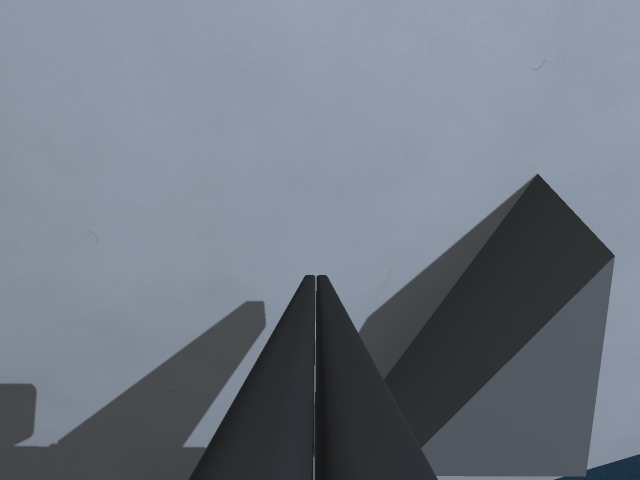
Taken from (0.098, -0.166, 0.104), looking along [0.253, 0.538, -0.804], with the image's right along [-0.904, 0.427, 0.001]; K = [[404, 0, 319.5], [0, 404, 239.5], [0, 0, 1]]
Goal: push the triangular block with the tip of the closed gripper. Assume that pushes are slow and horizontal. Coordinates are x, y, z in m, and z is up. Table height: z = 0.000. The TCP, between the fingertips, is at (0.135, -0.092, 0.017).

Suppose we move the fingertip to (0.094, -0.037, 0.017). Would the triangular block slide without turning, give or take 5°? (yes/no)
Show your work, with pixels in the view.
The push goes from (315, 290) to (494, 357).
In the view, it goes mostly right.
The center of mass is at (496, 374). Projected to the push's height, it's at (495, 370).
The push's line passes above the center of mass.
Pushing right, above the center of mass, turns it clockwise.
Answer: no

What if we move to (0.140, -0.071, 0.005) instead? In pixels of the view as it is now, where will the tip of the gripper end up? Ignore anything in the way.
(329, 309)

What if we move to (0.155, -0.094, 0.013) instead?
(254, 296)

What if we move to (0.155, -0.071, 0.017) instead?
(289, 350)

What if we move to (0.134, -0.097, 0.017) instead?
(309, 277)
